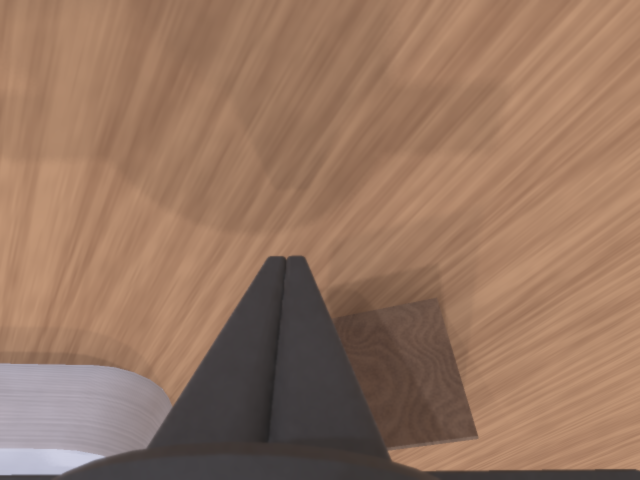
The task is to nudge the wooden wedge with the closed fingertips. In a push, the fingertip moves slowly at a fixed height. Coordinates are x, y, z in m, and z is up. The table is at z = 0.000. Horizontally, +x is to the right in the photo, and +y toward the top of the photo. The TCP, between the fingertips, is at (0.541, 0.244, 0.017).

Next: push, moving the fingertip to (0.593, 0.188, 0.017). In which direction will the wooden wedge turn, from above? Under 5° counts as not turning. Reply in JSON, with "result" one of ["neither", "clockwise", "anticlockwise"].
{"result": "clockwise"}
